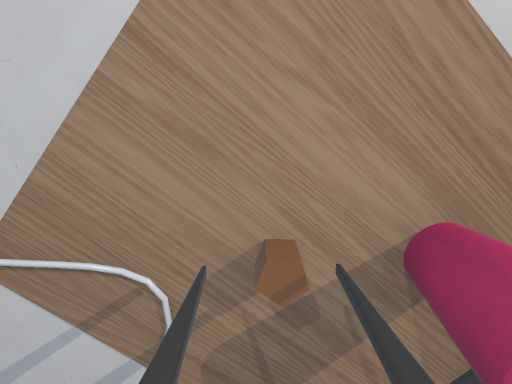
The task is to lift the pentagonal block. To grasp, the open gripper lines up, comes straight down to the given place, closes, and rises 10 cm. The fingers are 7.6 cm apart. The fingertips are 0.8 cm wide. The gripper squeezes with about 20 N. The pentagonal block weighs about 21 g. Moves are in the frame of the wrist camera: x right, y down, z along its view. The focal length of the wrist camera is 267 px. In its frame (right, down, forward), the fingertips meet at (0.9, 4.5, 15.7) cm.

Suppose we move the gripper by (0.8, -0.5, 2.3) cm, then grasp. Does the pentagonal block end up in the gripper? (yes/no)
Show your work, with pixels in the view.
Open fingertips: (225, 252) and (337, 250)
Their height above the table: 1.2 cm
Way in: clear.
The fingers overlap it by 1.7 cm from their tips.
Width at the pads: 2.4 cm
Once gripped, the pads press on it about 20° from head-on.
Weight: about 21 g
Center of mass: (280, 268), 1.3 cm horizontally from the middle of where it's gripped
The pads can hold that.
Answer: yes
